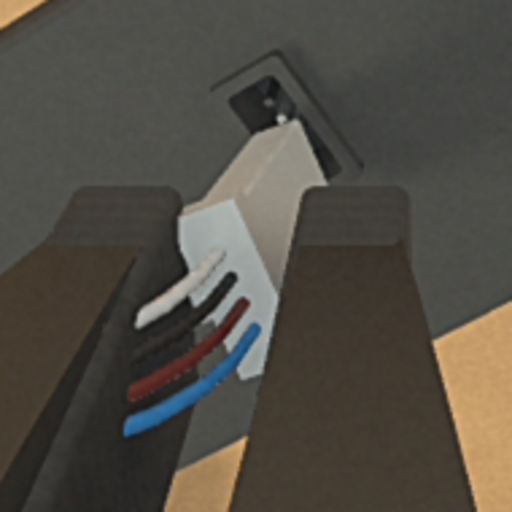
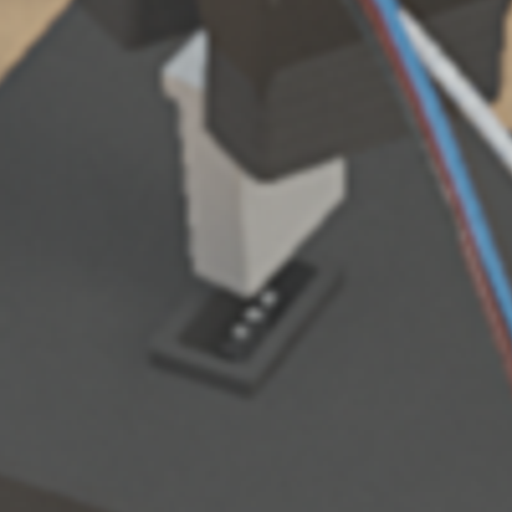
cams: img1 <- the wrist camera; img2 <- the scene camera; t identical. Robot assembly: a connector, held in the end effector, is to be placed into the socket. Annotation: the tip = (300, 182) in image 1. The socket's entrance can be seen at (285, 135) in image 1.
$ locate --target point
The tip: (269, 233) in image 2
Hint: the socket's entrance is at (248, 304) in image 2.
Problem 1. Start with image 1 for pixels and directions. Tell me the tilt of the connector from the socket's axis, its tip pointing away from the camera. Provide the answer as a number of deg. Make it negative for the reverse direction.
7

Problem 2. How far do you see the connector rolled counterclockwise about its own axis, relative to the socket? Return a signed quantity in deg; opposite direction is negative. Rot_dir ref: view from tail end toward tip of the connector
-9

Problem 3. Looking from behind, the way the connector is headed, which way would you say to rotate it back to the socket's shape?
Counterclockwise.

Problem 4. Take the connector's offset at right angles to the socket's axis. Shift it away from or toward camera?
Toward

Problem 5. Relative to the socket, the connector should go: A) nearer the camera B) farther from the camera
A

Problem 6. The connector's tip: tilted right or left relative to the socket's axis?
Right

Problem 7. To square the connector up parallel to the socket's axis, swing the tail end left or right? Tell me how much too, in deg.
8 degrees right

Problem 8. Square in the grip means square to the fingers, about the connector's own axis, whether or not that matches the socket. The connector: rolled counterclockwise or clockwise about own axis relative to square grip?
Counterclockwise
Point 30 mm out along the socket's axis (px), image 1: (220, 371)
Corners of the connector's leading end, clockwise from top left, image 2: (290, 166), (347, 193), (249, 300), (191, 272)
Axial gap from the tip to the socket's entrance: 0.37 cm
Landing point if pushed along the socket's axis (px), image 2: (268, 278)
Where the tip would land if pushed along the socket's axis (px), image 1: (305, 161)
